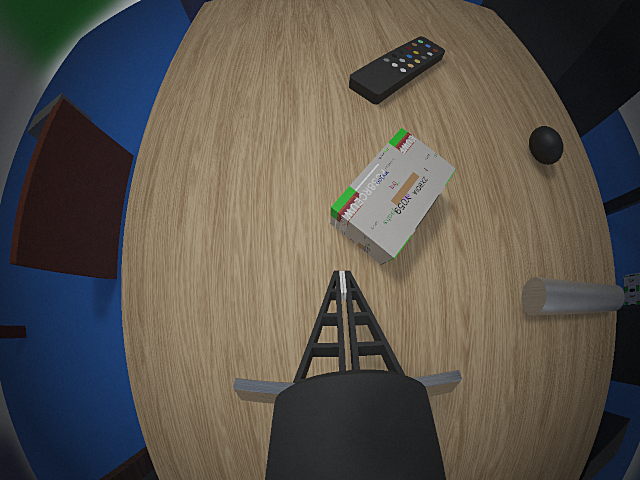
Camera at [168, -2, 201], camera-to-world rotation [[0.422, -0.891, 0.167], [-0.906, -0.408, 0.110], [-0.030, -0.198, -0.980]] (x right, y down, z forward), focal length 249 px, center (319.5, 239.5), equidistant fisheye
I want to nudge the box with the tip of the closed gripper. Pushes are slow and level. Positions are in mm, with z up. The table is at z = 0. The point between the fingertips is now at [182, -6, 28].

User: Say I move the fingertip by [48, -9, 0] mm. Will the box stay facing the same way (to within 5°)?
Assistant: Yes

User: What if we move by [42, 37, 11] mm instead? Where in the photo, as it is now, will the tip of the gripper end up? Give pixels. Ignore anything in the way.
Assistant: [318, 196]

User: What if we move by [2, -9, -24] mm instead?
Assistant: [351, 278]

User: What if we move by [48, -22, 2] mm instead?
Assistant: [396, 226]
